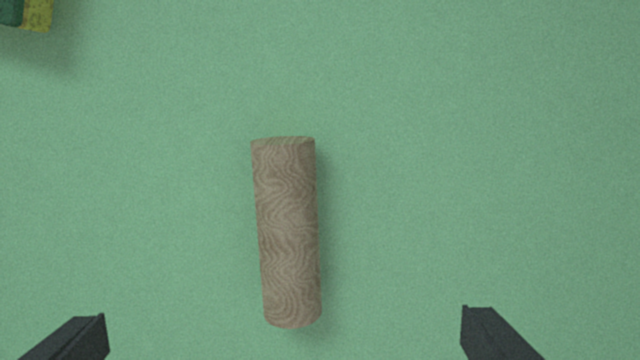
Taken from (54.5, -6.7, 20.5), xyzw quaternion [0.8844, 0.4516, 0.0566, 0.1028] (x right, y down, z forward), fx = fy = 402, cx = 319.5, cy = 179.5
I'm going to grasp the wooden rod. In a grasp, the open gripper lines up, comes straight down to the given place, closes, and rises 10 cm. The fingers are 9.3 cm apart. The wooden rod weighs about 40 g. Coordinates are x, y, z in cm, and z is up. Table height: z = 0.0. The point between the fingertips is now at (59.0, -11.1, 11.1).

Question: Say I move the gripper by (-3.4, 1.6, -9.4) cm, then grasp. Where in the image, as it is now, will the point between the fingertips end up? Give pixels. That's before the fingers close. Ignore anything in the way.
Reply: (283, 139)

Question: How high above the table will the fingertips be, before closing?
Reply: 1.6 cm

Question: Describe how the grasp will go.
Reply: It's held firmly, and lifts cleanly.
